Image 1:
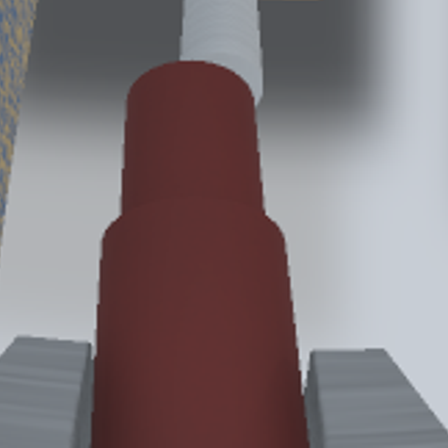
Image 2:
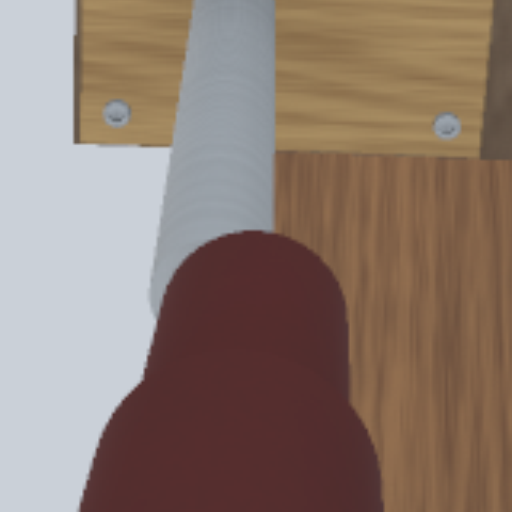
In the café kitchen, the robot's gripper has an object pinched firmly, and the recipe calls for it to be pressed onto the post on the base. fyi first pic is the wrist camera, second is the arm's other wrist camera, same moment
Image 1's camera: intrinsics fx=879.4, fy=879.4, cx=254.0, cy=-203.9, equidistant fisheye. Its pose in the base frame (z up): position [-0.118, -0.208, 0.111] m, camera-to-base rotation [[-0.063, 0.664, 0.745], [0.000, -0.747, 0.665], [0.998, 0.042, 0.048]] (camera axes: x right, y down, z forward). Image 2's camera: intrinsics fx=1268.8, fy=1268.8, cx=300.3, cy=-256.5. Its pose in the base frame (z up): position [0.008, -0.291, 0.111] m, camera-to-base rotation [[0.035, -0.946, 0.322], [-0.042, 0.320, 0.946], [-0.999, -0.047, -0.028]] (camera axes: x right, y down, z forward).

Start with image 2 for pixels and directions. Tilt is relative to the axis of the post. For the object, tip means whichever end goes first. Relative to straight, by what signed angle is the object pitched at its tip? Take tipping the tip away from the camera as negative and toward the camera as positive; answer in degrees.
-9°

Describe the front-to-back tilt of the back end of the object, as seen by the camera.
Leaning toward the camera

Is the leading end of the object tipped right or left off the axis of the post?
Right

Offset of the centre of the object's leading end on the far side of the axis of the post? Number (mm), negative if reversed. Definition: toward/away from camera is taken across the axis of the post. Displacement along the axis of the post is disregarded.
-0.3
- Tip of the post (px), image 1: (220, 87)
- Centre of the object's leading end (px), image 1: (190, 104)
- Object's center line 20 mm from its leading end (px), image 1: (192, 221)
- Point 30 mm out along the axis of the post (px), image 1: (221, 240)
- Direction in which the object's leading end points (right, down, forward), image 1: [-0.07, -0.44, 0.89]
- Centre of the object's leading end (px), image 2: (254, 320)
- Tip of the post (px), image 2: (211, 295)
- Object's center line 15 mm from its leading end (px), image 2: (243, 416)
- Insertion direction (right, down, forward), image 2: [-0.02, -0.22, 0.98]
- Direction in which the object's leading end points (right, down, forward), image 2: [0.02, -0.06, 1.00]
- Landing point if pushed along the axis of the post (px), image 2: (254, 294)
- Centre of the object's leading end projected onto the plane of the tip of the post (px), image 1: (191, 88)
